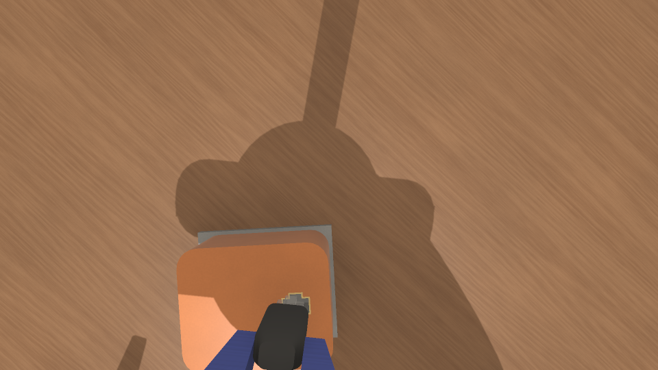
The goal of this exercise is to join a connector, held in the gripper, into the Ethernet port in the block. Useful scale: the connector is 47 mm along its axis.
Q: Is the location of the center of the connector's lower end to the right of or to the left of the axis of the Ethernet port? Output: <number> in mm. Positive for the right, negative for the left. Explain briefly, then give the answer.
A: Tip at [290, 307], Ethernet port at [296, 306]
Gap along the axis ≈ 7.8 mm
Pushed straight in, it lands at [292, 302]
Its miss has a component of 5.0 px to the left
Scale that way ≈ 2.14 px/mm
Offset = 5.0 / 2.14 = 2.3 mm
So: -2.3

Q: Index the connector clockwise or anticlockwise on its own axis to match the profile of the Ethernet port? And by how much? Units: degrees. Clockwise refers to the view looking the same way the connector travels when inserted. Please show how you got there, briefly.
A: Across its tip, its midline runs from [277, 306] to [303, 309]
Matched to the Ethernet port, that would run from [277, 308] to [303, 307]
So it's rolled about 9° clockwise
So: 9° anticlockwise

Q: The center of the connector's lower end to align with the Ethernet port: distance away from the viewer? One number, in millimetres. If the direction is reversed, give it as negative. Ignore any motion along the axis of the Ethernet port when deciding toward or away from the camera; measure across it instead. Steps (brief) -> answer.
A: Tip at [290, 307], Ethernet port at [296, 306]
Gap along the axis ≈ 7.8 mm
Pushed straight in, it lands at [292, 302]
Its miss has a component of 2.8 px toward the viewer
Scale that way ≈ 2.11 px/mm
Offset = 2.8 / 2.11 = 1.3 mm
So: 1.3

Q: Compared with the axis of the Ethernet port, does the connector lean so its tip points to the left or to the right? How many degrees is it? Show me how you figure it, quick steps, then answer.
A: Tip at [290, 307]
30 mm back along its center line: [282, 335]
If it were straight, that would be at [282, 335]
The difference has a component of 0.4 px to the right
At about 2.66 px/mm, that's 0.4 / 2.66 = 0.2 mm
Its rear end leans asin(0.2 / 30) = 0° that way
So: 0°
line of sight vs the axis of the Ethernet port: 20°
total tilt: 0°
